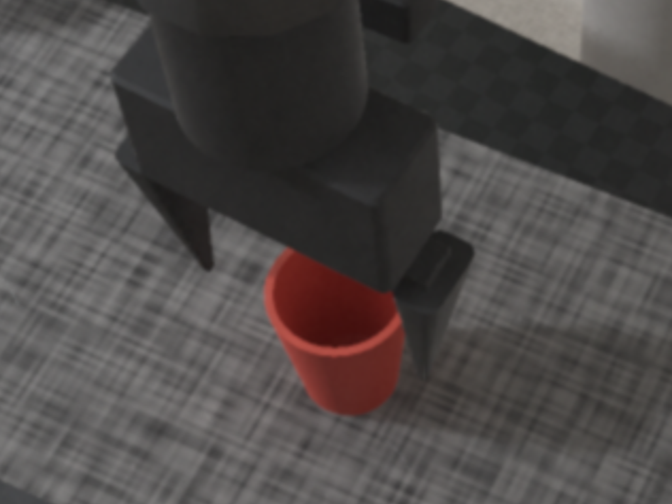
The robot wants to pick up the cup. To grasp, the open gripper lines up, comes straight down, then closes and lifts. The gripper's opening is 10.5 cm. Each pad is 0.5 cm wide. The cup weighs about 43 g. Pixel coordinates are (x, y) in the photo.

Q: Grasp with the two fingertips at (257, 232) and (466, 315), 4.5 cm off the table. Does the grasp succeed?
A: No.
